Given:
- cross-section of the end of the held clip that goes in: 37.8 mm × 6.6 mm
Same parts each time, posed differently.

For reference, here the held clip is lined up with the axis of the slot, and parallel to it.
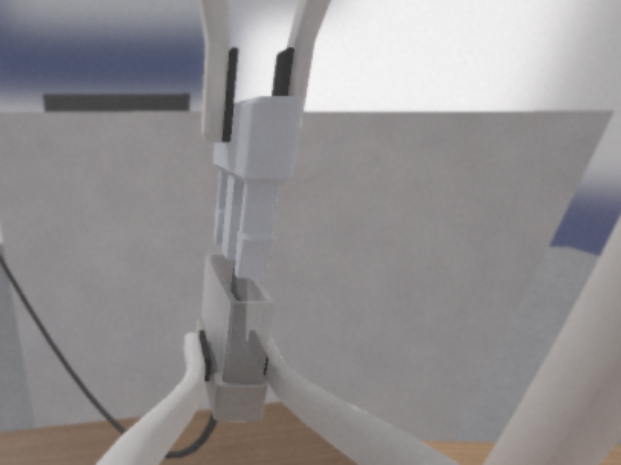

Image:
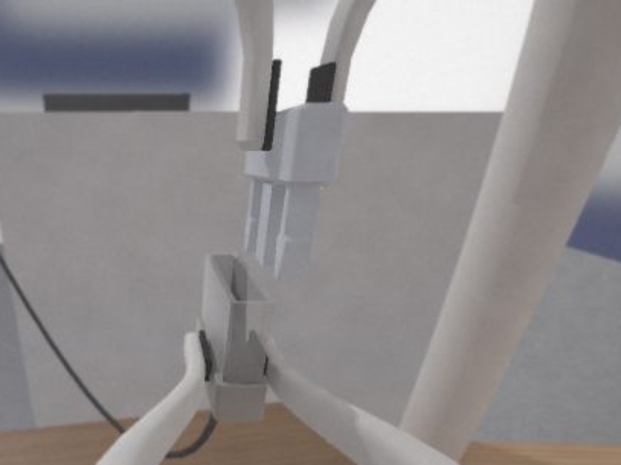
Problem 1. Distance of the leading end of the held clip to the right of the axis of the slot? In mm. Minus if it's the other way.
9
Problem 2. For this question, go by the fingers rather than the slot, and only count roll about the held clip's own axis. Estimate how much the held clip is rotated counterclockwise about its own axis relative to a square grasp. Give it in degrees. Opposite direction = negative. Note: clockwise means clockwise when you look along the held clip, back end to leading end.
-15.3
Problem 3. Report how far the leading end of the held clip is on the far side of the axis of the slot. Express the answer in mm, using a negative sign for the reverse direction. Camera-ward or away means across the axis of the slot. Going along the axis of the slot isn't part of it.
4
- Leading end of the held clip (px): (270, 262)
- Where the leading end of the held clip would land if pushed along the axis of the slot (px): (269, 272)

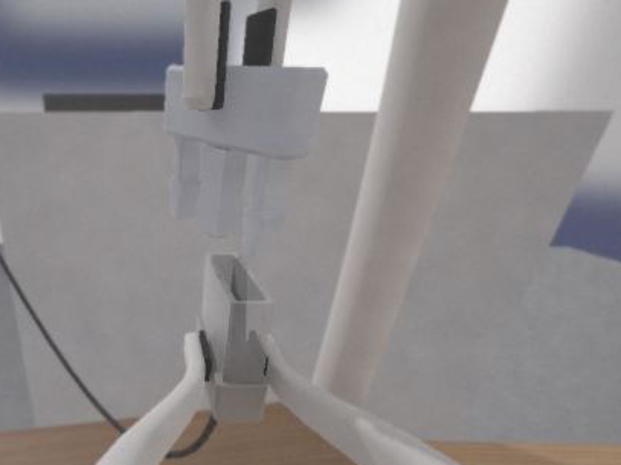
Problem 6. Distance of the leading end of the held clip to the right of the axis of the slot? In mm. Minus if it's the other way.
-6
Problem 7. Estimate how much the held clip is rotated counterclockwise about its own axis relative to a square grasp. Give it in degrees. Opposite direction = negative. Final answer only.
0.7
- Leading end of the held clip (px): (216, 232)
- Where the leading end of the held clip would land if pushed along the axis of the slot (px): (213, 274)
